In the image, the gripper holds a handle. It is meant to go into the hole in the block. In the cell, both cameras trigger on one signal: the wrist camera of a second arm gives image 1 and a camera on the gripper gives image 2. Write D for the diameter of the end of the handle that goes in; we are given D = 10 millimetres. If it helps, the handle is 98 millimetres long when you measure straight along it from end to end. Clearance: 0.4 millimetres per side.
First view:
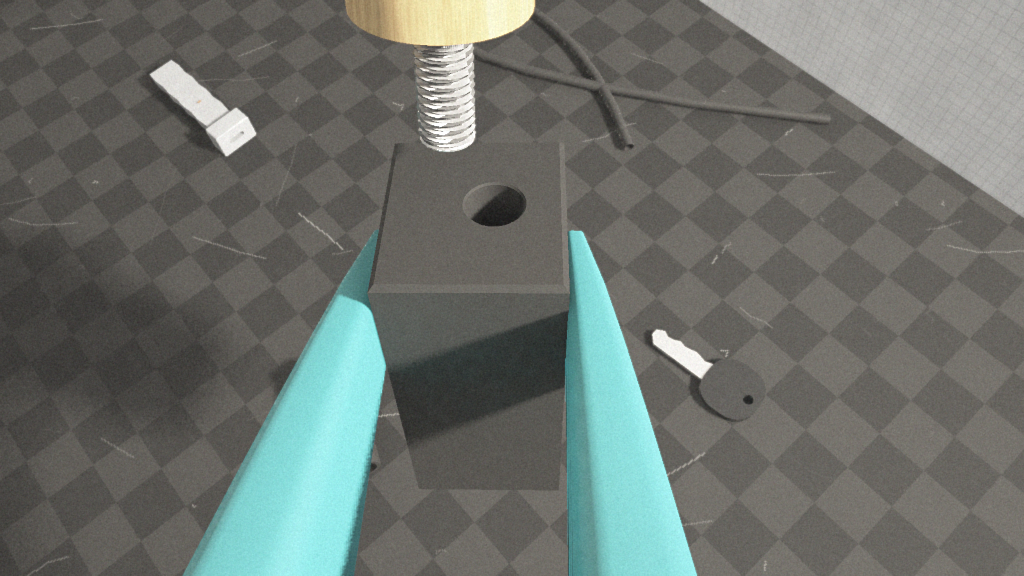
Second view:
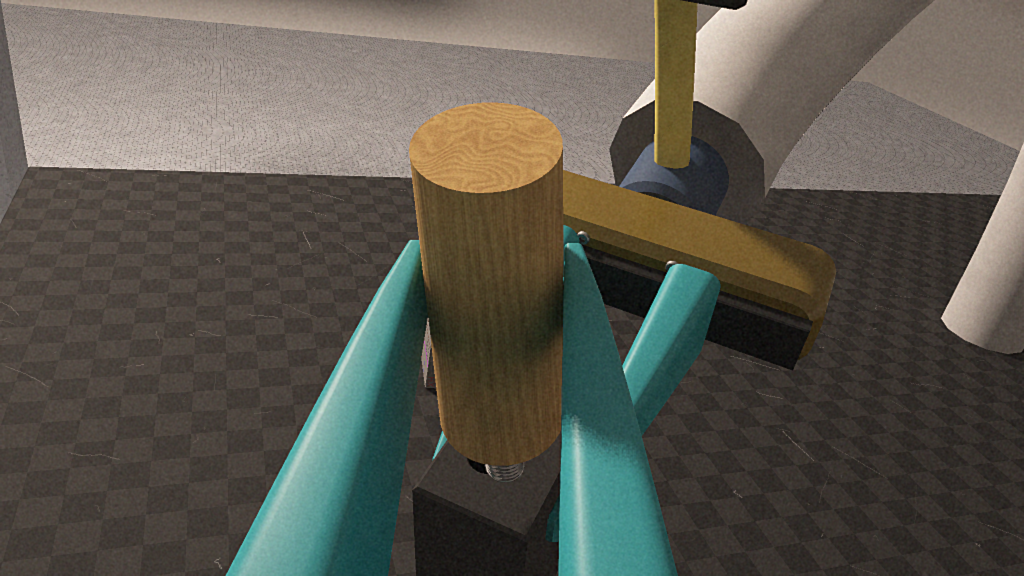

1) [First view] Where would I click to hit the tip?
(447, 138)
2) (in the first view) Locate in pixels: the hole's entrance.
(494, 203)
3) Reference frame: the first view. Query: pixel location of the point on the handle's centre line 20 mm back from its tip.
(442, 27)
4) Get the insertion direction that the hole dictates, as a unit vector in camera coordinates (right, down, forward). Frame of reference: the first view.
[0.02, 0.64, 0.77]
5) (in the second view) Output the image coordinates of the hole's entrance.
(487, 456)
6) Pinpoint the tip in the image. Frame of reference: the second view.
(505, 466)
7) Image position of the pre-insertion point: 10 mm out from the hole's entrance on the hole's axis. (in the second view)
(489, 433)
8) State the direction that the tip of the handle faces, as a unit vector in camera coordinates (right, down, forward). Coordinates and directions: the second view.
[0.03, 0.69, 0.72]
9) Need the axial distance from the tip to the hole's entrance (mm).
9.2 mm
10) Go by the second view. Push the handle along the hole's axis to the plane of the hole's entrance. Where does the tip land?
(503, 487)
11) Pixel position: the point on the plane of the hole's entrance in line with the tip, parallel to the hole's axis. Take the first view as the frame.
(451, 177)
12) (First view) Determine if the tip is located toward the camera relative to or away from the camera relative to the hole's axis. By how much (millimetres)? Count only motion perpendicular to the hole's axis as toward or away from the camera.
away, 7.8 mm
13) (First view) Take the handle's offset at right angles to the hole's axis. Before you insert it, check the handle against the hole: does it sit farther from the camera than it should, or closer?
Farther
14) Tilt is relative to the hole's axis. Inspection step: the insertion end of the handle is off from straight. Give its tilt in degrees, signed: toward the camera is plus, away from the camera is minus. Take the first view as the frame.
7°
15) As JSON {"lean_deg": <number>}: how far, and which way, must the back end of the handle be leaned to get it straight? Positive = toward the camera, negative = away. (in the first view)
{"lean_deg": 7}
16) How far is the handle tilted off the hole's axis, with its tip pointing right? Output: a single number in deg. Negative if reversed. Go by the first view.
-3
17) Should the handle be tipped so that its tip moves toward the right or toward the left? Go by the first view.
Its tip should move toward the right.
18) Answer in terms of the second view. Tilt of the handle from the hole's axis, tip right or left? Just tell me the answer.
right
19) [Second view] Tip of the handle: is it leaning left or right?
Right.
